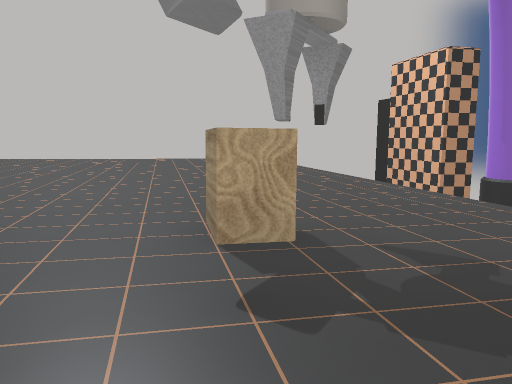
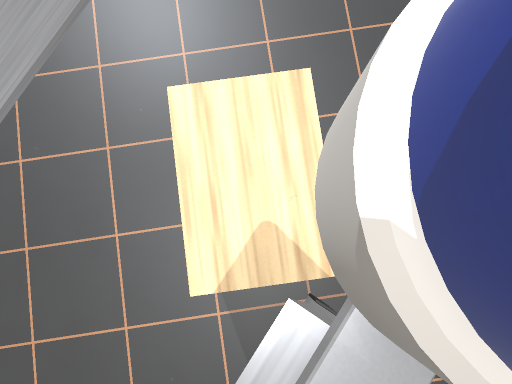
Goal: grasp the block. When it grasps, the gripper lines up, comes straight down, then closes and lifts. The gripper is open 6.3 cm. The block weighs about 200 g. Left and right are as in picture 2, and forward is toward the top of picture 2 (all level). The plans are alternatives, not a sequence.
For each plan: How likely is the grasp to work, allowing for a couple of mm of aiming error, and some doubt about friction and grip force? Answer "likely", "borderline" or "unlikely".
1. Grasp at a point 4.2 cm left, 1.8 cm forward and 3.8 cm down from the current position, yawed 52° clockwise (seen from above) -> borderline
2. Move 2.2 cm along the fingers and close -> unlikely
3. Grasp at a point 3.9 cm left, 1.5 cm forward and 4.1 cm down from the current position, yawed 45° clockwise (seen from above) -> likely
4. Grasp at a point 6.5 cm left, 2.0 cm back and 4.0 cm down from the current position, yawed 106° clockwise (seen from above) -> unlikely
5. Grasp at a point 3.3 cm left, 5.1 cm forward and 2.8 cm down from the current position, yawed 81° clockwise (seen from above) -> unlikely
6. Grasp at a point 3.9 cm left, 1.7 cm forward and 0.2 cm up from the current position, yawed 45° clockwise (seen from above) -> unlikely
